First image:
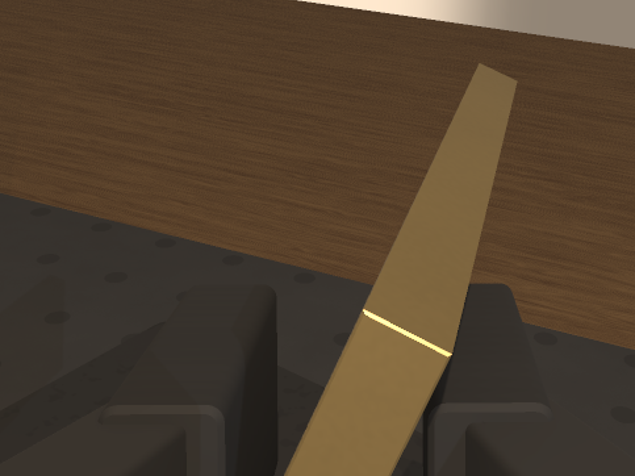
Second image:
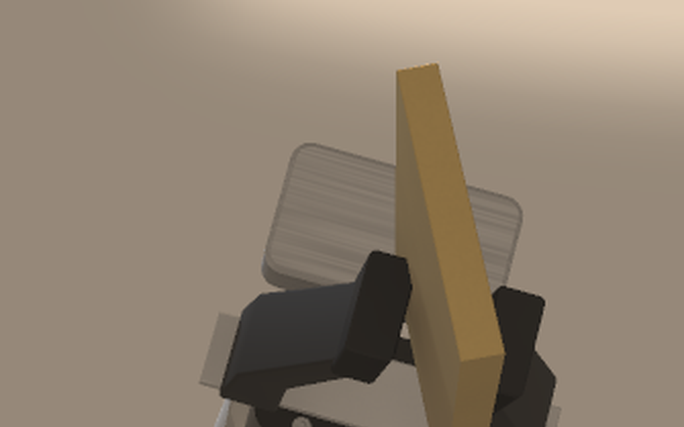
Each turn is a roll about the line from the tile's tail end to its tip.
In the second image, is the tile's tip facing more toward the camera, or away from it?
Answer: toward
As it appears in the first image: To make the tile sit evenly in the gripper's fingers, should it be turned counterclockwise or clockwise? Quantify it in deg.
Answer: 24 degrees counterclockwise
